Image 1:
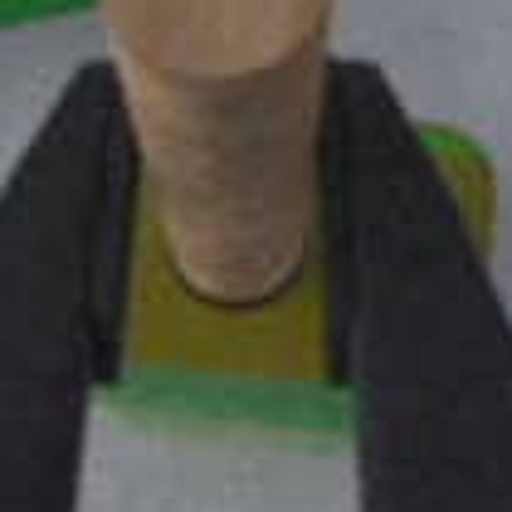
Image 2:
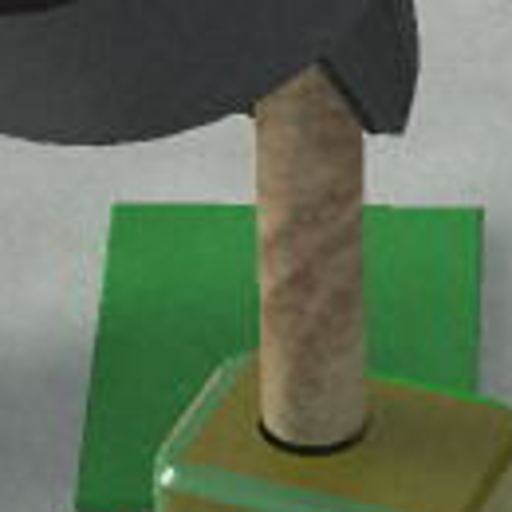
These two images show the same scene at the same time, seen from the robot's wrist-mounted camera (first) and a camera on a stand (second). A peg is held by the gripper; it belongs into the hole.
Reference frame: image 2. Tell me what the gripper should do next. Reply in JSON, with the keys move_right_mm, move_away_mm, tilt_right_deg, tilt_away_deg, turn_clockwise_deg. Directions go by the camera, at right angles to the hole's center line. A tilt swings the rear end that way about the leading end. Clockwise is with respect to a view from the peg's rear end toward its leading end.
{"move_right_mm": -0.1, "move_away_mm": -0.4, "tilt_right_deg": 0, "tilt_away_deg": 0, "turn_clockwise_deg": 0}
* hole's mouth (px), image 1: (237, 241)
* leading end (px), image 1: (237, 235)
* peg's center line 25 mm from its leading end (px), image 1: (232, 186)
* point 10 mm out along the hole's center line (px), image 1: (235, 223)
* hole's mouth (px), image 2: (313, 424)
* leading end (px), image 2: (314, 414)
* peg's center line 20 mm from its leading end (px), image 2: (311, 277)
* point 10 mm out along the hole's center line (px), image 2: (312, 356)
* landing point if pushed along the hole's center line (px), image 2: (314, 422)
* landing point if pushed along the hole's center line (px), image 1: (237, 237)

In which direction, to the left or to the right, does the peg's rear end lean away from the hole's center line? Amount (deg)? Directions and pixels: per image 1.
0 degrees

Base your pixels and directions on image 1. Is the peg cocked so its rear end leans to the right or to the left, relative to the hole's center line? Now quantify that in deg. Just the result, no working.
0 degrees
